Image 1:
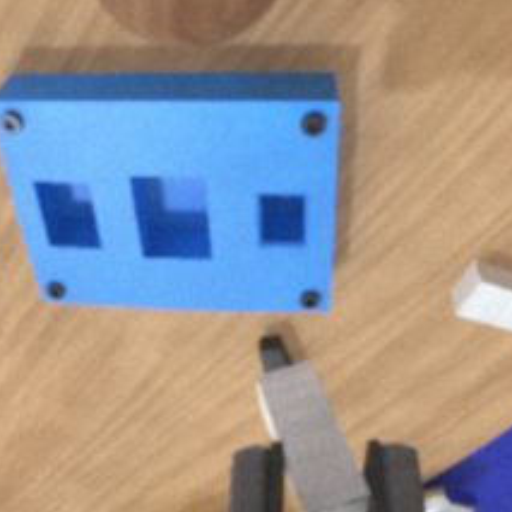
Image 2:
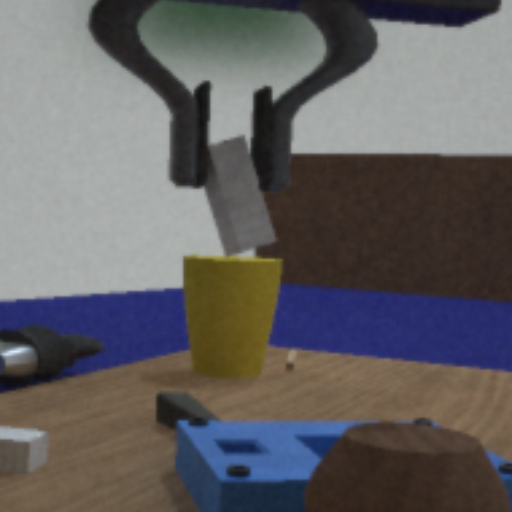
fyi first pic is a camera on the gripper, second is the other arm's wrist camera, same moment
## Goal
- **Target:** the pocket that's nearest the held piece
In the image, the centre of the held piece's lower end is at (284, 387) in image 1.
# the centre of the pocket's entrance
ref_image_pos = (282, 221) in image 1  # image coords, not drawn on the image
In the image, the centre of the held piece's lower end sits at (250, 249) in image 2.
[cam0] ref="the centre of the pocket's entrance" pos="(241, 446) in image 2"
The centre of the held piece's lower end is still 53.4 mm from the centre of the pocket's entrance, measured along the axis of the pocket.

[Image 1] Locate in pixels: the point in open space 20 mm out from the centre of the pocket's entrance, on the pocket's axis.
(281, 276)
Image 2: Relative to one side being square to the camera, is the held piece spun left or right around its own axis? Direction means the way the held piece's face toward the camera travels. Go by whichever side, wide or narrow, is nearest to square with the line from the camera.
Right
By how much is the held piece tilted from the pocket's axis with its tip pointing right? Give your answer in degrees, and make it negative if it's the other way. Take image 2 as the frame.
20
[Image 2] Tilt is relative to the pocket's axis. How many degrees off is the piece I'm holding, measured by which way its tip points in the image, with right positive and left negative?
20°
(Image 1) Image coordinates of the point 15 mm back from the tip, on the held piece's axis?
(313, 456)
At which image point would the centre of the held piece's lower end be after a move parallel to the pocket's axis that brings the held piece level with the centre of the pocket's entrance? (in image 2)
(240, 449)
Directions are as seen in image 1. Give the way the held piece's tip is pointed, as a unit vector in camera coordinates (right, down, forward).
[-0.33, -0.53, 0.78]
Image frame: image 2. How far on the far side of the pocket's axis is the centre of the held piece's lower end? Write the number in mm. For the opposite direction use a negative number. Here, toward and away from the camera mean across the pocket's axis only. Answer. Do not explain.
-3
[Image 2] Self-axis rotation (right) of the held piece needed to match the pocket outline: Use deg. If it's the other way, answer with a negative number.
-5
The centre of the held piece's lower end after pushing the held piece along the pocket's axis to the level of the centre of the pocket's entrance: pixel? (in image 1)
(286, 212)
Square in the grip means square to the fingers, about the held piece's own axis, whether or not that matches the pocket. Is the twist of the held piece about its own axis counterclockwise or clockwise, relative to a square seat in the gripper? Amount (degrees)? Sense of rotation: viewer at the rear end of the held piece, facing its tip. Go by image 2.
Counterclockwise, 4°
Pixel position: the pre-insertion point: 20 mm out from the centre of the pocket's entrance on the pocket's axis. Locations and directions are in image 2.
(245, 374)
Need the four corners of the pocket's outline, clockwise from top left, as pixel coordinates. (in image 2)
(216, 440), (254, 439), (268, 453), (227, 453)
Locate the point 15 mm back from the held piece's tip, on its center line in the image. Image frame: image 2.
(233, 193)
